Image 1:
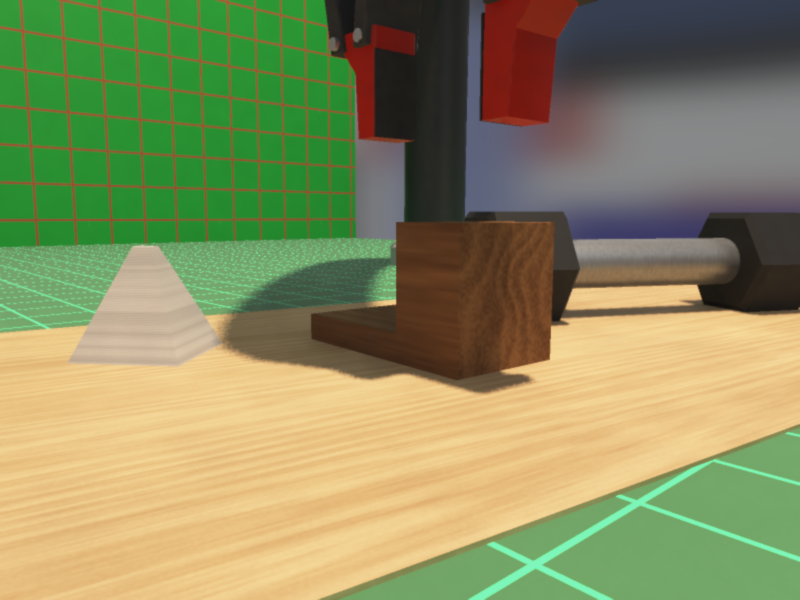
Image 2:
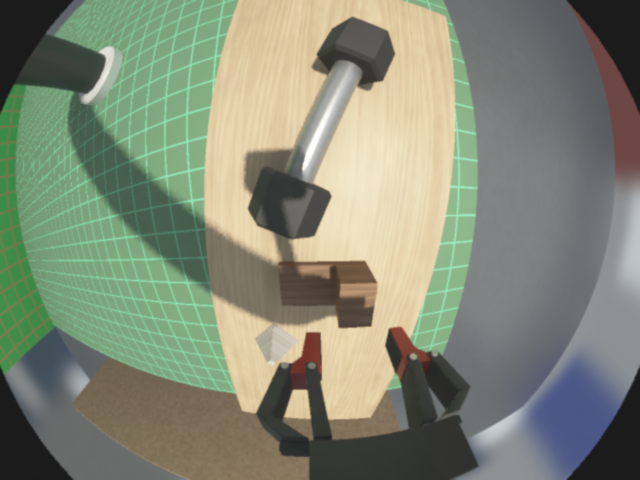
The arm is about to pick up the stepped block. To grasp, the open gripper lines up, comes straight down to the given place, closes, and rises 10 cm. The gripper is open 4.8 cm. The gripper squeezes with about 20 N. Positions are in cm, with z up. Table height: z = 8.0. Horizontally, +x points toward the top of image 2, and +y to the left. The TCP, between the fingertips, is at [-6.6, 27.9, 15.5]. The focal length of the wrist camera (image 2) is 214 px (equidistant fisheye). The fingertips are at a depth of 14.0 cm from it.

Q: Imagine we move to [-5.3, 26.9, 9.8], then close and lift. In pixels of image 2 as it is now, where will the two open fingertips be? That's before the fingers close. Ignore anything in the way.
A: [330, 286] and [381, 284]

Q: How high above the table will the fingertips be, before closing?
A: 1.8 cm

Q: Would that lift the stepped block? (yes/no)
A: yes
